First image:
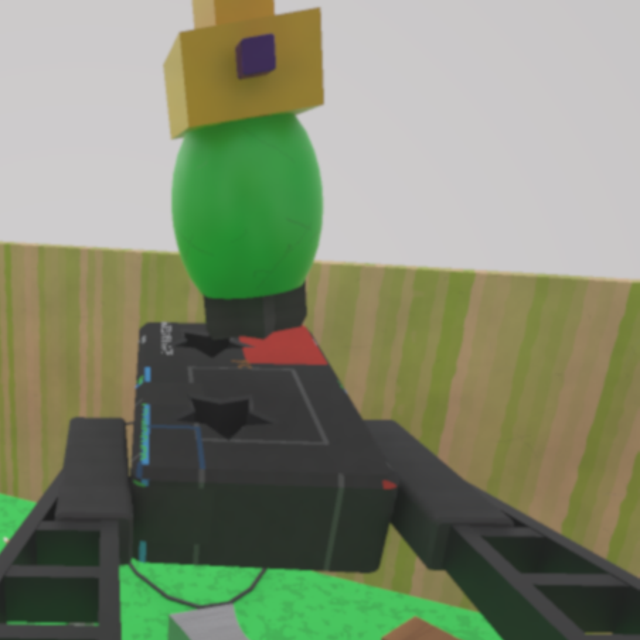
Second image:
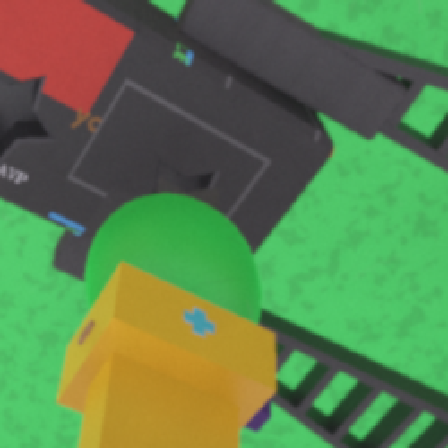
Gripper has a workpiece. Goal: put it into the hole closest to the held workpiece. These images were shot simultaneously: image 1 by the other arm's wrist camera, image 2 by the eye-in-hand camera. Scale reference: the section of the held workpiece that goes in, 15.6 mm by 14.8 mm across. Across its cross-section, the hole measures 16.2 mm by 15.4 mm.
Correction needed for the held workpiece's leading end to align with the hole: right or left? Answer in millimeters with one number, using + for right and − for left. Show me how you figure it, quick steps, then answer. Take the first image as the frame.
Tip at (254, 330), hole at (223, 413)
Gap along the axis ≈ 12.7 mm
Pushed straight in, it lands at (246, 402)
Its miss has a component of 21.9 px right
Scale that way ≈ 6.18 px/mm
Offset = 21.9 / 6.18 = 3.5 mm
So: -3.5

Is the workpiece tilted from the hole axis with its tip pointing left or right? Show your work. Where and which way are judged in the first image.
Tip at (254, 330)
30 mm back along its center line: (238, 129)
If it were straight, that would be at (275, 126)
The difference has a component of 36.5 px left
At about 7.19 px/mm, that's 36.5 / 7.19 = 5.1 mm
Its rear end leans asin(5.1 / 30) = 10° that way, so its tip points right
So: Right

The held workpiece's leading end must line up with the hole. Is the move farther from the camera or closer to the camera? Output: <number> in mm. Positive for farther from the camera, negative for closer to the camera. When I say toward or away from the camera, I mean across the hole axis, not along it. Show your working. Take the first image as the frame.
The first image: tip at (254, 330), hole at (223, 413)
The second image: tip at (181, 213), hole at (177, 203)
Let g be the gap along the axis, d the offset away from the first image's camera, and s the offset to the right in the first image
s ≈ 3.6 mm
In the first image it looks 13.5 mm out along the axis: 0.9 g + 0.43 d - 0.01 s = 13.5
In the second image it looks 1.5 mm out along the axis: 0.52 g - 0.7 d - 0.49 s = 1.5
Solving: g = 12.7 mm, d = 4.8 mm
So: -4.8

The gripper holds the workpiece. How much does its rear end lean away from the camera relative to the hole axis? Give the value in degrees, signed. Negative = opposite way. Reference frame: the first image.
6

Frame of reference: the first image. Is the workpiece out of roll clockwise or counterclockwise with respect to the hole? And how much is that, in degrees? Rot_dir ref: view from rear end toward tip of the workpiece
5° counterclockwise
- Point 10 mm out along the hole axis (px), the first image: (228, 355)
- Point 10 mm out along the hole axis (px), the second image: (186, 234)
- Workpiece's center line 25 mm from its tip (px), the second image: (171, 313)
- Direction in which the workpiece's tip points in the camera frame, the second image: [0.08, -0.74, 0.67]
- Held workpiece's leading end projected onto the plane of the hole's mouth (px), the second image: (170, 174)

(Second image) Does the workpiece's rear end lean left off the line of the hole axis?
Yes

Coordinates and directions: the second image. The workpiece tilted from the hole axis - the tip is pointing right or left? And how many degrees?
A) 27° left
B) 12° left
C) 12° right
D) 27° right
C

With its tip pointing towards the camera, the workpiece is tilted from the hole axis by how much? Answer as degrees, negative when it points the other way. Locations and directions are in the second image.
0
